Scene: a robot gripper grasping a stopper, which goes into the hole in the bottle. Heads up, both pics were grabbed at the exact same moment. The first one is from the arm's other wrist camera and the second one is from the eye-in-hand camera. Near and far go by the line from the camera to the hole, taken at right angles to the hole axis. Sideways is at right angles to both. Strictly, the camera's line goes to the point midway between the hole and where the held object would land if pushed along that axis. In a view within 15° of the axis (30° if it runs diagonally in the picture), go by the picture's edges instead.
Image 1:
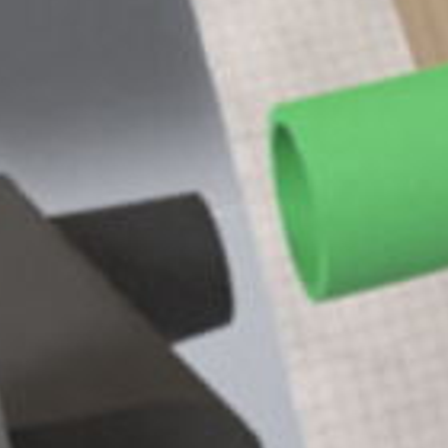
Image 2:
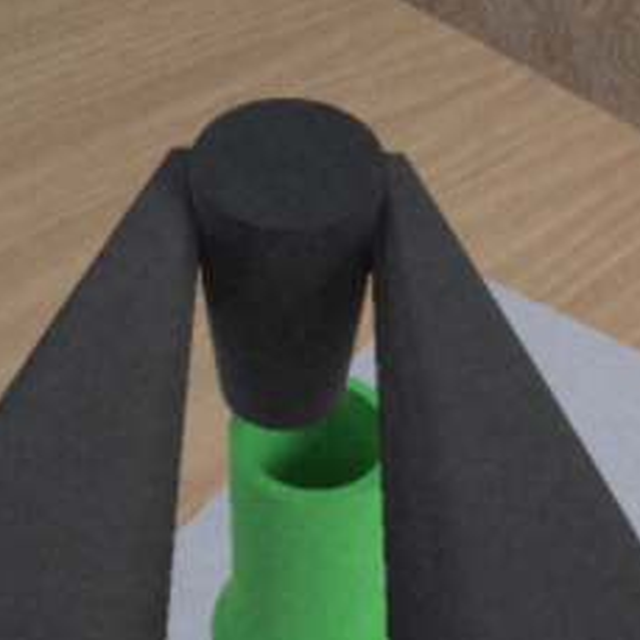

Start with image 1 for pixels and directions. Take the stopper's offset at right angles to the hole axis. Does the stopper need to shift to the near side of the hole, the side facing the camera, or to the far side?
near
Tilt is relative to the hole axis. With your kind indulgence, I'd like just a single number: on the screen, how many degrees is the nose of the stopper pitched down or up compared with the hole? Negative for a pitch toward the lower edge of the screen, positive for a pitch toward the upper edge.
+3°
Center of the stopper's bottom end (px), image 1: [211, 258]
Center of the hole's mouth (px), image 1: [295, 204]
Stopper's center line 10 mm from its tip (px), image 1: [122, 281]
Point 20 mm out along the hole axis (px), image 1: [114, 243]
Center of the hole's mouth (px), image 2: [315, 433]
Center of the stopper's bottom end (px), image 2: [282, 378]
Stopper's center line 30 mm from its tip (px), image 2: [286, 202]
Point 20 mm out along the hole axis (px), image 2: [321, 322]
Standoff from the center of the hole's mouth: 9.9 mm
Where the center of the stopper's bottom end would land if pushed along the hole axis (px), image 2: [281, 431]
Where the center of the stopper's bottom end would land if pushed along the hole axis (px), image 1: [298, 238]
